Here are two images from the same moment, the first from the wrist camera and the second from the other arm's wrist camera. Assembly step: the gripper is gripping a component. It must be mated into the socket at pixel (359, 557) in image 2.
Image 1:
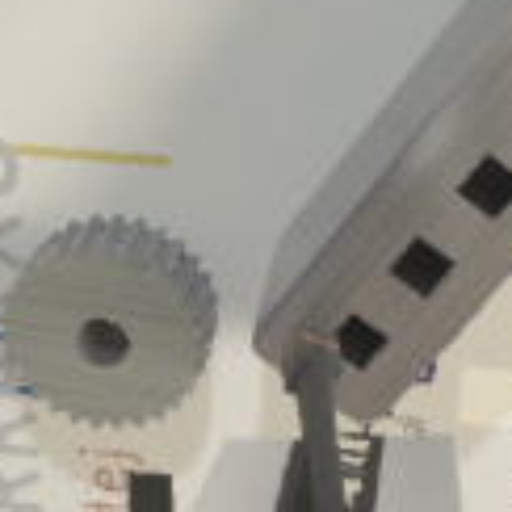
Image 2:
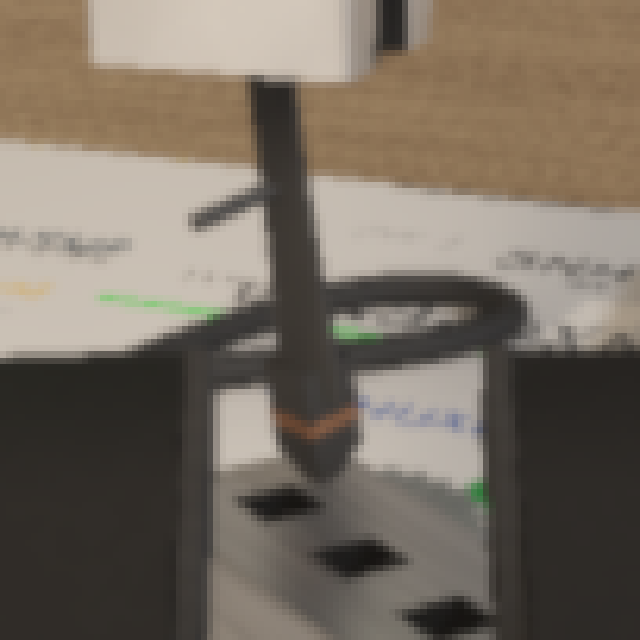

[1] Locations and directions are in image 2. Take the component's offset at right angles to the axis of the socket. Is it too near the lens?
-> No
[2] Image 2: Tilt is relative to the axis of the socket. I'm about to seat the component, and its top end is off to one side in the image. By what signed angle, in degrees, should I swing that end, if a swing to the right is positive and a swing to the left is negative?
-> 5.6°
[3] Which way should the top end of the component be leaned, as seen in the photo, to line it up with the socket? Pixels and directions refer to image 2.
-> Right
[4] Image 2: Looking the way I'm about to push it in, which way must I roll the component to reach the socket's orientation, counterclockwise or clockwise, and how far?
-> Clockwise, 10.8°.
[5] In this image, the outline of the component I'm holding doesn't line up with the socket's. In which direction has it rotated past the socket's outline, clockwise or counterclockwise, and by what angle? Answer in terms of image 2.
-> Counterclockwise, 10.8°.
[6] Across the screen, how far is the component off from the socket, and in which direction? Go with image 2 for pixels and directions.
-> 3.1 mm to the left
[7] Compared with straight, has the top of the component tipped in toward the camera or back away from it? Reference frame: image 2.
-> It has tipped 6.4 degrees in toward the camera.
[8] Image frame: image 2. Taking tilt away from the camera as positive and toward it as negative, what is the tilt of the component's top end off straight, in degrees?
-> -6.4°
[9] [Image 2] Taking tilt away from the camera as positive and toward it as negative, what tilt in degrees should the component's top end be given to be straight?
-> +6.4°
